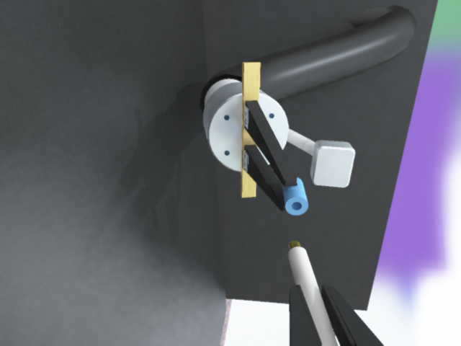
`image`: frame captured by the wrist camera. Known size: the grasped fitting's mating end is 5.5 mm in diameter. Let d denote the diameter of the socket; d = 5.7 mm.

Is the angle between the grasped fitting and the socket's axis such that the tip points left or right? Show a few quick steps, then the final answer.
Tip at (294, 244)
50 mm back along its center line: (321, 335)
If it were straight, that would be at (309, 338)
The difference has a component of 12.4 px right
At about 2.77 px/mm, that's 12.4 / 2.77 = 4.5 mm
Its rear end leans asin(4.5 / 50) = 5° that way, so its tip points left
Answer: left

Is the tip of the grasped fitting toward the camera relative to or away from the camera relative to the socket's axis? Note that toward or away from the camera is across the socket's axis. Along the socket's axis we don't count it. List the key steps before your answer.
Tip at (294, 244), socket at (296, 206)
Gap along the axis ≈ 21.7 mm
Pushed straight in, it lands at (289, 218)
Its miss has a component of 11.1 px away from the camera
Scale that way ≈ 1.43 px/mm
Offset = 11.1 / 1.43 = 7.8 mm
Answer: away
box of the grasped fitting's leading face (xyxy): [288, 240, 299, 248]
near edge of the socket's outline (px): (296, 202)
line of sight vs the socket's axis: 36°
